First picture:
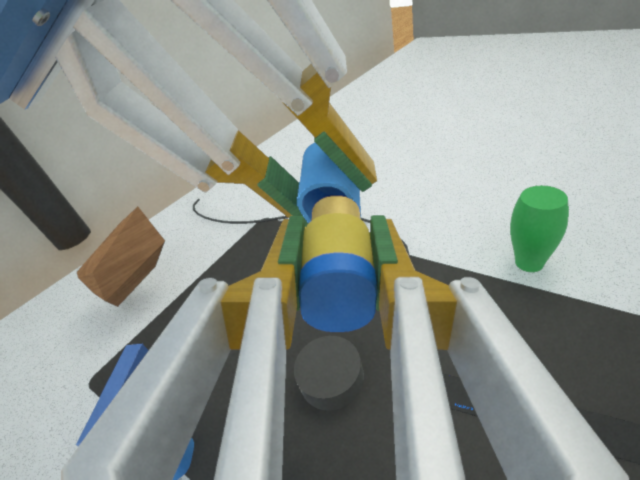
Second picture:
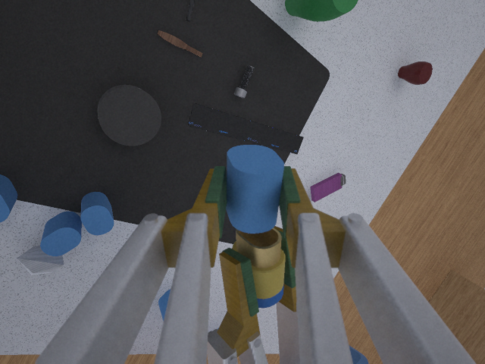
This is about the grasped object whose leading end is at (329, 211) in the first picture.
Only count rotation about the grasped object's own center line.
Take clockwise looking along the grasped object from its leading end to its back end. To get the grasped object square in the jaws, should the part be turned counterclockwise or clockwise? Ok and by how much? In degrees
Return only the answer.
Counterclockwise, 16 degrees
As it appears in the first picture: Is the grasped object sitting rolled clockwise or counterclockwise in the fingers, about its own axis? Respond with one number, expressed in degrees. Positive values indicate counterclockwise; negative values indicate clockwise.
-16
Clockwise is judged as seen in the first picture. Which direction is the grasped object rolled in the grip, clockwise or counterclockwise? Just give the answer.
Clockwise
